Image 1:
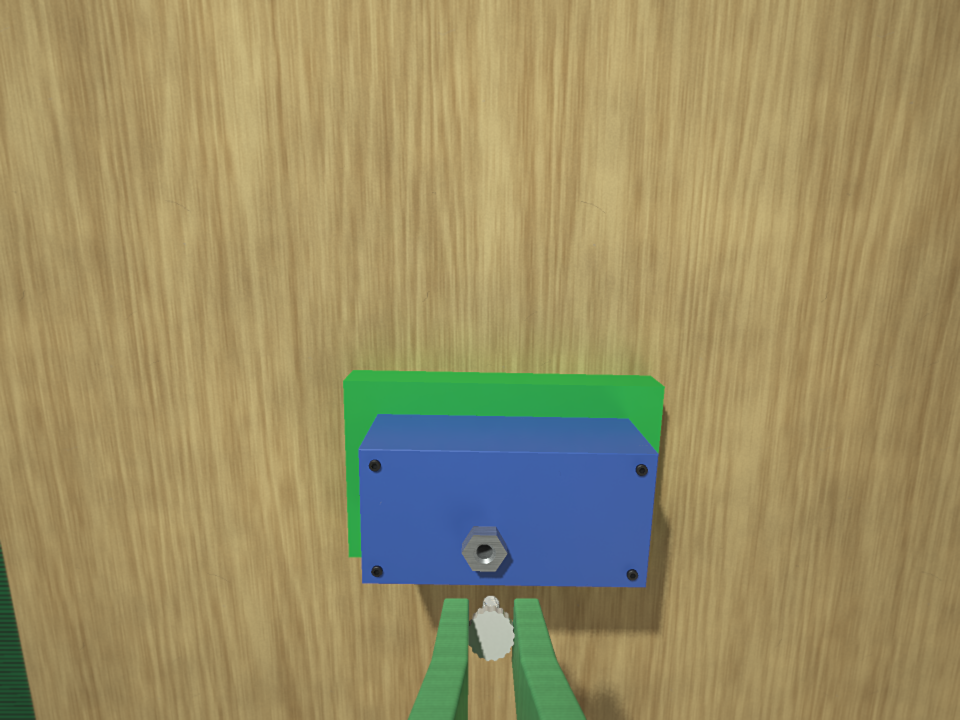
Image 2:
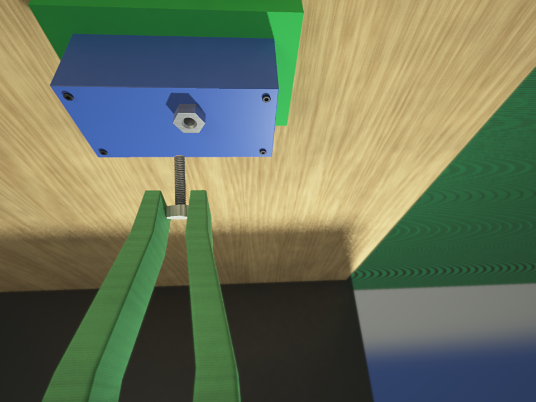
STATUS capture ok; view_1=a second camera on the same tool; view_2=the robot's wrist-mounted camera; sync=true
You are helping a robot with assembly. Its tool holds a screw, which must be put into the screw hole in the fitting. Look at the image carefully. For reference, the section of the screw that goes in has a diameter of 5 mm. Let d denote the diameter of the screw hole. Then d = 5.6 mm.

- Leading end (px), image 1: (491, 604)
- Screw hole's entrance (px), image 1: (484, 553)
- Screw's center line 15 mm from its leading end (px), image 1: (491, 620)
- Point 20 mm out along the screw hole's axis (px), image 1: (485, 589)
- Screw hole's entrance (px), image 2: (189, 123)
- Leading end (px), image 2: (179, 156)
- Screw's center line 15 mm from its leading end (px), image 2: (180, 190)
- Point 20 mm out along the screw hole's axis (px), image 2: (185, 155)
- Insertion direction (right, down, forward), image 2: [-0.05, -0.87, 0.50]
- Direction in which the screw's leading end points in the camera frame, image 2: [-0.06, -0.98, 0.17]
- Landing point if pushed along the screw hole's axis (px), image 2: (184, 118)
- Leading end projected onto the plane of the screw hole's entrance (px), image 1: (489, 561)
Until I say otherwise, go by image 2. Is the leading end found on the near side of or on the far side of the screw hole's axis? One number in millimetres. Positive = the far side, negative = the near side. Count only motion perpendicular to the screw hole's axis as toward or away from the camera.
-2.4
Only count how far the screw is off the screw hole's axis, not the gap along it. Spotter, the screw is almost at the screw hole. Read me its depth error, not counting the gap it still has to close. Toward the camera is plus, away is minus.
+2.4 mm
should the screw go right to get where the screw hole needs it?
yes
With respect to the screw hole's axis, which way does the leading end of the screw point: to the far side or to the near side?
Near side
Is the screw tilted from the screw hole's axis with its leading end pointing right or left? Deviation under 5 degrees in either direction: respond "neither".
Left
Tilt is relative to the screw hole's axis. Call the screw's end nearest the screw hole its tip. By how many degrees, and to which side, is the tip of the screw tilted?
7° to the left
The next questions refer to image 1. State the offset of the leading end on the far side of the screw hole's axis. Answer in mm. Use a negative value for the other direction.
2.9
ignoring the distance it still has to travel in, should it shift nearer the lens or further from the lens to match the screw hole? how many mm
nearer the lens, 2.9 mm
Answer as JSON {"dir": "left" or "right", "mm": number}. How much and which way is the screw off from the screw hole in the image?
{"dir": "right", "mm": 1.5}
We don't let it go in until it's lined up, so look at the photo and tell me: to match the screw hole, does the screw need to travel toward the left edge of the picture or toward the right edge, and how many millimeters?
Toward the left edge, 1.5 mm
